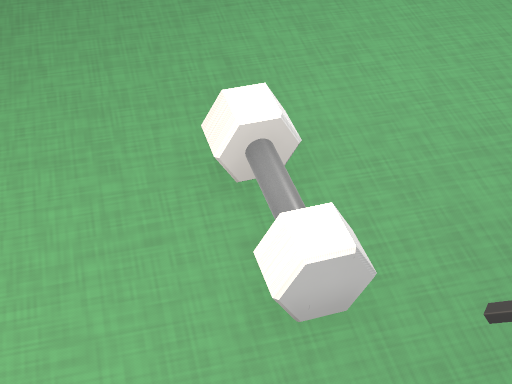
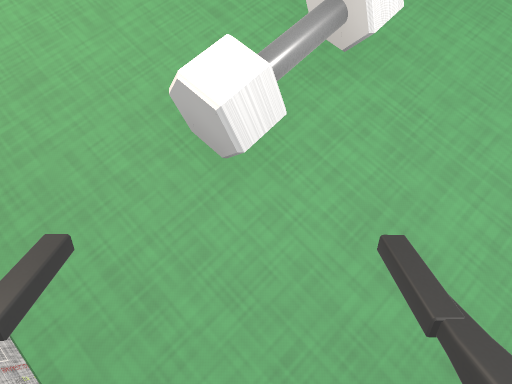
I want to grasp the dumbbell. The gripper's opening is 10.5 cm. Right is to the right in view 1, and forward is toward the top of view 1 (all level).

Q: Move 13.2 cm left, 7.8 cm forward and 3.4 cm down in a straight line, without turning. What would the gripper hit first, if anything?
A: Nothing
